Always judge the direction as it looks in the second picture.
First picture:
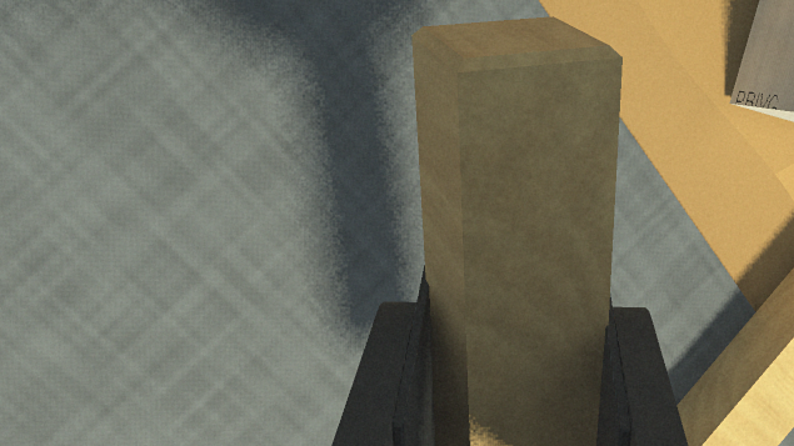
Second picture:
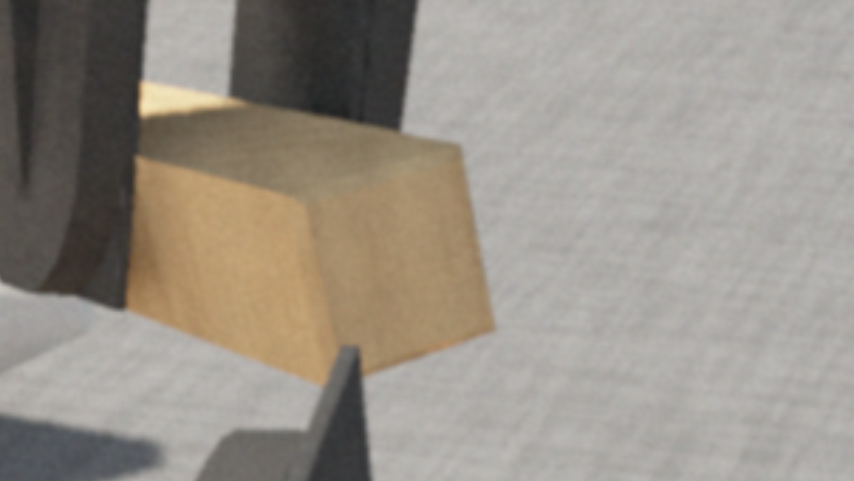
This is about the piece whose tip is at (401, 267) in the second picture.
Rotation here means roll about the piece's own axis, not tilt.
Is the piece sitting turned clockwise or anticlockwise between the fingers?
Anticlockwise
